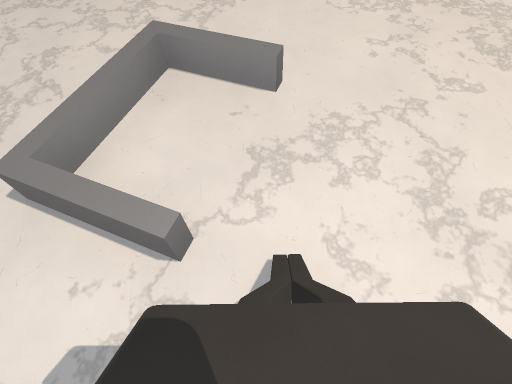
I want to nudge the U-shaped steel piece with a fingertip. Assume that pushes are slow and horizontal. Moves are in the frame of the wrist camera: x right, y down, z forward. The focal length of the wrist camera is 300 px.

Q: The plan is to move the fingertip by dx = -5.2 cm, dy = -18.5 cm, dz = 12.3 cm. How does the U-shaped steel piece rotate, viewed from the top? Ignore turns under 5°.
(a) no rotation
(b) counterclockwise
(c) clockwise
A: b

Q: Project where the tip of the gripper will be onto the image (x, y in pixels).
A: (218, 36)

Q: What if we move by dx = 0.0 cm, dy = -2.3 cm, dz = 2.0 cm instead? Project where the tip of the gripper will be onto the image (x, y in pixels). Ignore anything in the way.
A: (283, 218)

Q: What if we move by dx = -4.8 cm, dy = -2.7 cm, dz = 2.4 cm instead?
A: (204, 211)
